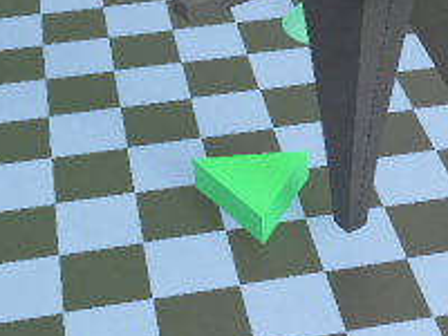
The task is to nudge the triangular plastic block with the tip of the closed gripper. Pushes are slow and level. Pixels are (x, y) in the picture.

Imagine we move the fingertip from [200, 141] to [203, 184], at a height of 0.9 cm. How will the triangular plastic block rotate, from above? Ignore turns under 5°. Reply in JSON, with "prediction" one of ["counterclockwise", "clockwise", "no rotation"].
{"prediction": "counterclockwise"}
